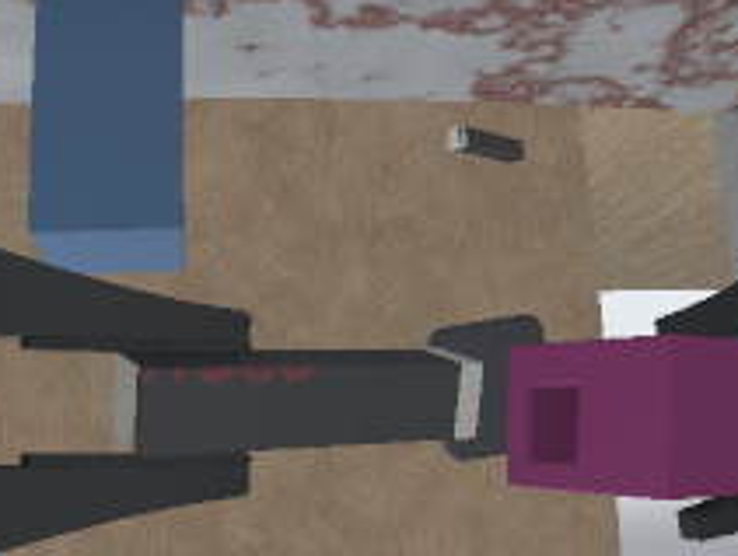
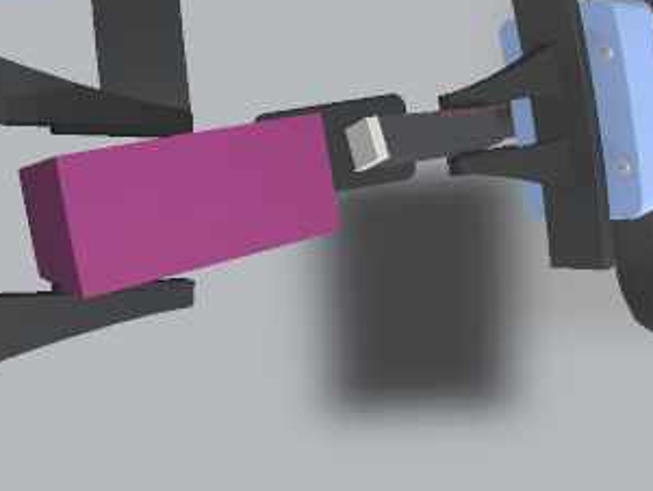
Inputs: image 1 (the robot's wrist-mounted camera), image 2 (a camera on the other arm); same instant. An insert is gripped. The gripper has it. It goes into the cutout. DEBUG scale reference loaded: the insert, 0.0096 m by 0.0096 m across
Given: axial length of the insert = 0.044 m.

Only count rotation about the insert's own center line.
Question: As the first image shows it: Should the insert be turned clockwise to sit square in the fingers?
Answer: No
